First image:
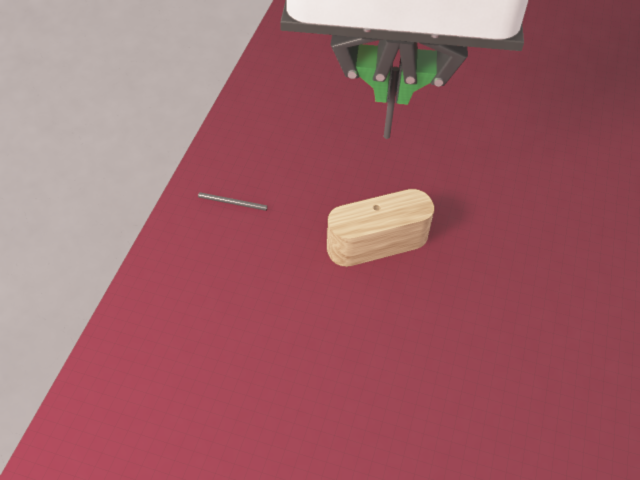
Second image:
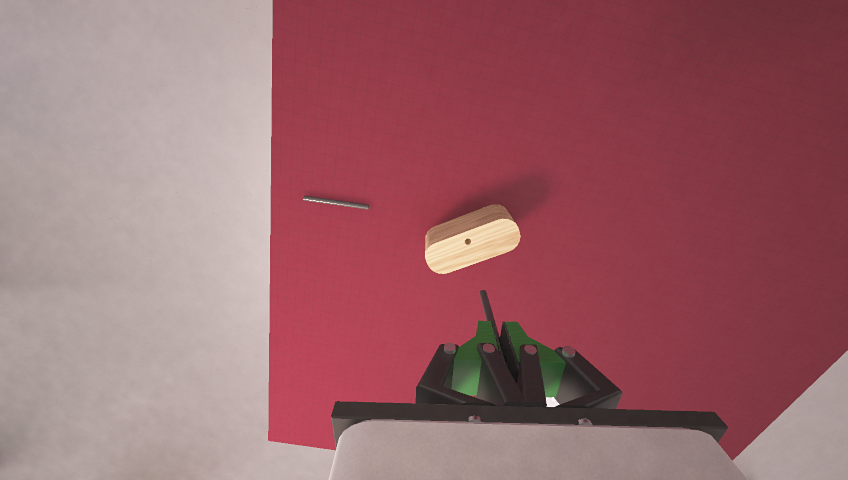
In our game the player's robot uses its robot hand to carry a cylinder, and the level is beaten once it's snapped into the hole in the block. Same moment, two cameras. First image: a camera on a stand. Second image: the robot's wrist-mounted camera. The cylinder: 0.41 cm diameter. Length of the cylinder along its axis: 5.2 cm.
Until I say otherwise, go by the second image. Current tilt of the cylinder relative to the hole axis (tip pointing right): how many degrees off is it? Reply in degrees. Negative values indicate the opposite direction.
0

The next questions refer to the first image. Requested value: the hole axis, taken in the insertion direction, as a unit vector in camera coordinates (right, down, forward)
[-0.02, 0.60, 0.80]

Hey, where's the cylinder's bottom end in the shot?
(386, 136)

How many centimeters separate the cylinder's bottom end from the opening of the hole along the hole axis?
6.72 cm

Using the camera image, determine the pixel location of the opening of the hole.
(376, 207)

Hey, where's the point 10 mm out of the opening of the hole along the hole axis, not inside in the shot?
(378, 197)

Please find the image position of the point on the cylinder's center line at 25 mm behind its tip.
(390, 105)

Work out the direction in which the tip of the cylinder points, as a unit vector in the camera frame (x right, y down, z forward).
[-0.02, 0.60, 0.80]

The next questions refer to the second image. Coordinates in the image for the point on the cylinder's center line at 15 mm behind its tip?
(487, 309)

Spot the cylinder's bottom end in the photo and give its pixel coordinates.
(483, 292)

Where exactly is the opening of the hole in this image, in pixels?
(468, 241)

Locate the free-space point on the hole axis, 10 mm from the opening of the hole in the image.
(469, 247)

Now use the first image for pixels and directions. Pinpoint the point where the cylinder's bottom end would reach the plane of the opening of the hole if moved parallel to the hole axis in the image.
(377, 206)

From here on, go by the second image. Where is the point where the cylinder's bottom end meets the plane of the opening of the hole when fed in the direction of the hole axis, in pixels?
(468, 241)
